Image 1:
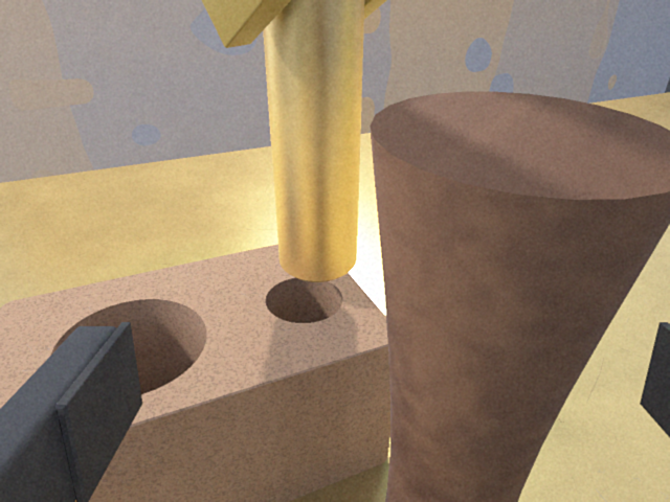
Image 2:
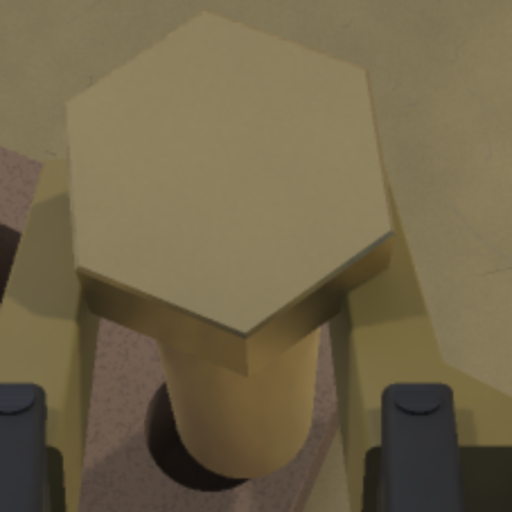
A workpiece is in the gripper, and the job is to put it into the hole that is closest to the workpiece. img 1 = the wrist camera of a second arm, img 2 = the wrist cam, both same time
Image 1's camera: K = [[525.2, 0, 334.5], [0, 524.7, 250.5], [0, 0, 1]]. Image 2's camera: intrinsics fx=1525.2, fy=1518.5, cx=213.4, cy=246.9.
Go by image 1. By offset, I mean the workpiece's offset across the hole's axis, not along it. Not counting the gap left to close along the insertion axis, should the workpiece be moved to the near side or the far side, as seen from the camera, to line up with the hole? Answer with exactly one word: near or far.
near
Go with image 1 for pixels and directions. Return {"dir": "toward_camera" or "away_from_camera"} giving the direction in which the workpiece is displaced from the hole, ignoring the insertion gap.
{"dir": "away_from_camera"}
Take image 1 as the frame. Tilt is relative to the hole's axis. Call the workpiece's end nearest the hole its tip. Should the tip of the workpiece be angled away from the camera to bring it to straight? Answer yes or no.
no
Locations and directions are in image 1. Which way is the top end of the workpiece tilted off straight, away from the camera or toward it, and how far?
Toward the camera, 2 degrees
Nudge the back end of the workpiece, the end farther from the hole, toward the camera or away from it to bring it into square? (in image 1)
Away from it
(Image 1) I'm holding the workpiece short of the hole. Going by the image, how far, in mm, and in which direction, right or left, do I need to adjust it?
4.5 mm, left
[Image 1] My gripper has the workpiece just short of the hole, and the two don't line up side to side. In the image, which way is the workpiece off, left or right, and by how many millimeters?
Right, 4.5 mm
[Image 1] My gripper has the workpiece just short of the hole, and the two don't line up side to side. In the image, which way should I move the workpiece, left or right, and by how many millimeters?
Left, 4.5 mm
